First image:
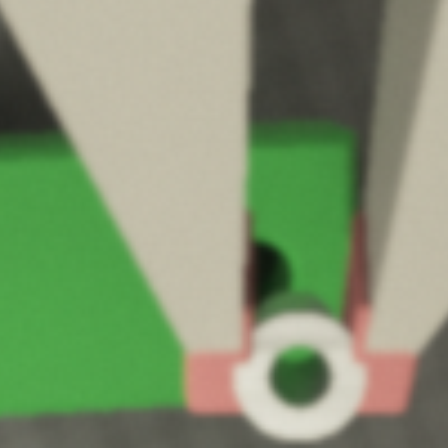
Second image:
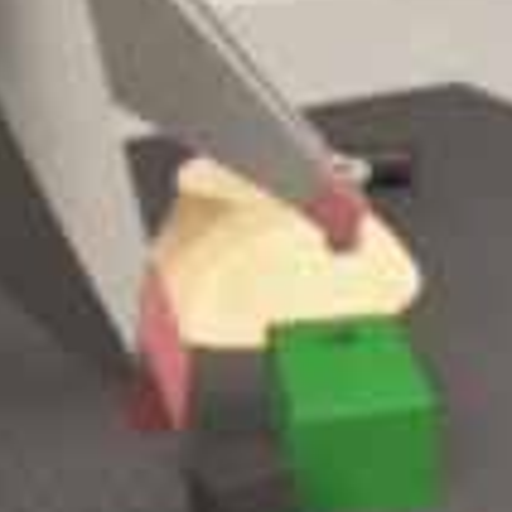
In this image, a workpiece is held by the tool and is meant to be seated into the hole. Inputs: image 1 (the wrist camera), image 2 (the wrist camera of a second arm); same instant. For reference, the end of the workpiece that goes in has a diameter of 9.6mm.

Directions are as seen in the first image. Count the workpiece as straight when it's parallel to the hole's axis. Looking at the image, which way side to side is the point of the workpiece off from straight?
Right

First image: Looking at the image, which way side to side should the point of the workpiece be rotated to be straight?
Left

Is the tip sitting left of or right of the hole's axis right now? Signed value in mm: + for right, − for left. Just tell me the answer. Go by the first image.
2.5

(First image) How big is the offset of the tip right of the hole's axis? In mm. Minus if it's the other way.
2.5

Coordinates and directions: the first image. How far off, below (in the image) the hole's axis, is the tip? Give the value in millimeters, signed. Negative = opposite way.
2.4

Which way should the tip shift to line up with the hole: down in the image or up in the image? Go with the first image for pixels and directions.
Up
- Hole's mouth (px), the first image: (254, 279)
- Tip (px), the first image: (294, 332)
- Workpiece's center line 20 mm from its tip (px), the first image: (299, 373)
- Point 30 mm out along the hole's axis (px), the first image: (279, 323)
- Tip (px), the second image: (342, 247)
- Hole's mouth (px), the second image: (338, 334)
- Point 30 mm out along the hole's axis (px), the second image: (333, 224)
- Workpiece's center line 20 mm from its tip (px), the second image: (342, 173)
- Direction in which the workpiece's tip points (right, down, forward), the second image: [-0.04, 0.83, 0.56]
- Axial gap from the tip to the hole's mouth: 22.9 mm
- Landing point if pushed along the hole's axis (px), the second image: (346, 330)
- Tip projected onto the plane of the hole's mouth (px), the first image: (273, 297)

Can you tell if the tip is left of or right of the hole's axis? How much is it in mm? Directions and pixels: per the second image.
Right, 2.1 mm

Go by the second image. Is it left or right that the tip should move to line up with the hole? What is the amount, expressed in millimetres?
Left, 2.1 mm
